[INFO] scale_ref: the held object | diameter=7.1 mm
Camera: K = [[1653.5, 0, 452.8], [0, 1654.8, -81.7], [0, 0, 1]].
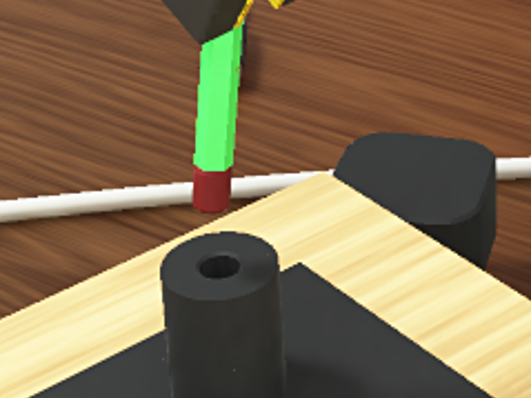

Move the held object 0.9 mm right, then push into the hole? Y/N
No. Tilt the held object's back end 8° left and 7° towards the camera, pivoting on its lower end. Then make that move, and guide it straight in.
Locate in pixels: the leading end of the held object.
(210, 208)
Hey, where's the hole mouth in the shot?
(219, 264)
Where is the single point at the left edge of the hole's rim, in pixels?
(199, 267)
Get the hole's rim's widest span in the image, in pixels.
41 px
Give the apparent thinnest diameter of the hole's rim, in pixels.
23 px
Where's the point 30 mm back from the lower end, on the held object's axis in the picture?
(220, 57)
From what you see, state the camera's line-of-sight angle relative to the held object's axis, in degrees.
65°
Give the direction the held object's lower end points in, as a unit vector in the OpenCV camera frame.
[-0.10, 0.96, 0.25]
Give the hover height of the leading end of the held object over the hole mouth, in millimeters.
12.8 mm
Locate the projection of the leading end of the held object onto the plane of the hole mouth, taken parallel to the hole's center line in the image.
(214, 265)
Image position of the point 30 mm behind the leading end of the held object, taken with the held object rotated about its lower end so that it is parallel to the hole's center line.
(199, 67)
